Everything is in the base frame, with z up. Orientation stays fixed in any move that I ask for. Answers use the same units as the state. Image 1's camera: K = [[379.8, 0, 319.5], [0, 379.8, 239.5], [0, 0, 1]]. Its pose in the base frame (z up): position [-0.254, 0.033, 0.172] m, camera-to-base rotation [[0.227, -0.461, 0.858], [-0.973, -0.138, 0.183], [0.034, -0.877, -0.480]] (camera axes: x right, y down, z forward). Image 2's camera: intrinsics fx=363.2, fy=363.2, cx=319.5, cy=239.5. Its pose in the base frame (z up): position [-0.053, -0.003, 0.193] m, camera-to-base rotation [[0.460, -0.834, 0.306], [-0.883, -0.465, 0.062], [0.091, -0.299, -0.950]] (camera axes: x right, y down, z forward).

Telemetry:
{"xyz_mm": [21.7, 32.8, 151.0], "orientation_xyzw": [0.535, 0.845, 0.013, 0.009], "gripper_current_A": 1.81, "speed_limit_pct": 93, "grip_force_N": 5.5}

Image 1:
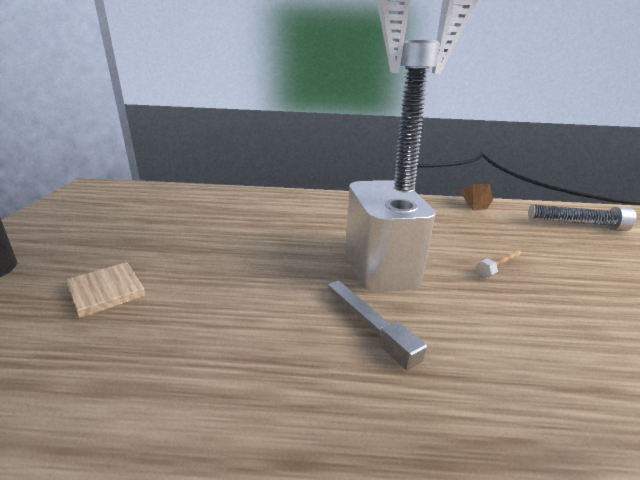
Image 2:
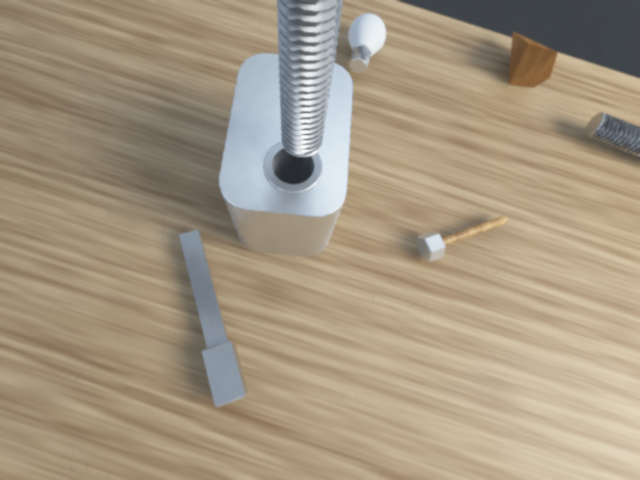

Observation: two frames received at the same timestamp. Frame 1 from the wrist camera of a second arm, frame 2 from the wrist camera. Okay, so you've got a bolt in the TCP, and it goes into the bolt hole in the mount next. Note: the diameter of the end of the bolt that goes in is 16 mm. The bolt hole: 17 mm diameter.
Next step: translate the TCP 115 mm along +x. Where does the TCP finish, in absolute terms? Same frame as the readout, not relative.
[136.7, 32.8, 151.0]
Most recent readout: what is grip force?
5.5 N
